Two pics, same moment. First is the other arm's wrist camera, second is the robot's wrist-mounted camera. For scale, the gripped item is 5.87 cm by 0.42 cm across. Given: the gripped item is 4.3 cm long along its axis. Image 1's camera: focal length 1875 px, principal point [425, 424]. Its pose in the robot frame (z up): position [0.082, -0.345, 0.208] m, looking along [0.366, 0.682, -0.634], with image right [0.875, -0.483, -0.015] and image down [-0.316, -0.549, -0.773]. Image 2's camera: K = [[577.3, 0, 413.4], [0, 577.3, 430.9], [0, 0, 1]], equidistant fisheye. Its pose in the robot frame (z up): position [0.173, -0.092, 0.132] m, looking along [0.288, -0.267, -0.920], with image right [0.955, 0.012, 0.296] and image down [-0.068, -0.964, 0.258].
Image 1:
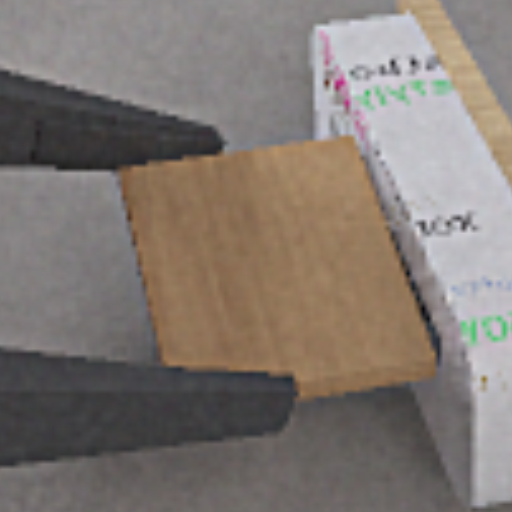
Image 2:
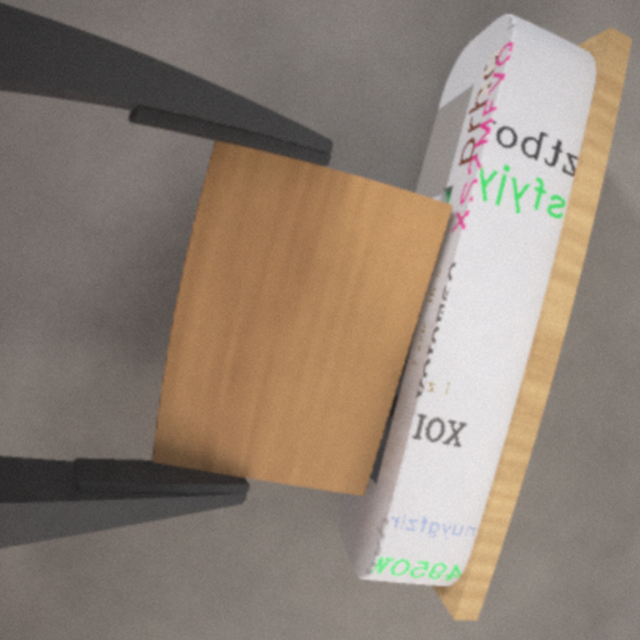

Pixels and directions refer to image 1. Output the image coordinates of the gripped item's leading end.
[393, 249]

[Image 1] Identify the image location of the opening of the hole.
[395, 253]

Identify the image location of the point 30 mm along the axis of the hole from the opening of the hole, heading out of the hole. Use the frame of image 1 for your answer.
[225, 279]

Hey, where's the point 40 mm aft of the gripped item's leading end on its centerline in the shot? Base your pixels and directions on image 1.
[160, 285]

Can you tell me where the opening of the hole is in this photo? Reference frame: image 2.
[409, 334]

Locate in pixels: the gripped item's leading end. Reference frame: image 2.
[403, 355]

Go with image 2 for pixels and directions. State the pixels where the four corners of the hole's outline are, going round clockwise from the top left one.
[442, 189], [453, 185], [376, 485], [369, 475]

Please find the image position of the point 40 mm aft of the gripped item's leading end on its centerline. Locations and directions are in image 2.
[191, 309]

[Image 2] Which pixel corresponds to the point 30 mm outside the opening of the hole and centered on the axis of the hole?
[257, 299]

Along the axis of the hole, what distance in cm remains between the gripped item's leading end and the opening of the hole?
0.13 cm

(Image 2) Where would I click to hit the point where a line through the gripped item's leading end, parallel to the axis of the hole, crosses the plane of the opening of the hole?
[409, 356]

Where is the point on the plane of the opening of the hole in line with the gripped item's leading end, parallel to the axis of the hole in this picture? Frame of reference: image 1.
[400, 248]

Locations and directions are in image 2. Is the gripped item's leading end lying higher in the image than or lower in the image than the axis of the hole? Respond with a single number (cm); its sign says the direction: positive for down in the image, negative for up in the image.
0.42

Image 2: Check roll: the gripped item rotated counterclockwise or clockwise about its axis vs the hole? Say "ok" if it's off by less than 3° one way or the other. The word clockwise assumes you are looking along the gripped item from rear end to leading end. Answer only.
clockwise

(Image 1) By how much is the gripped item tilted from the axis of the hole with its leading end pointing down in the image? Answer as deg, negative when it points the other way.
0
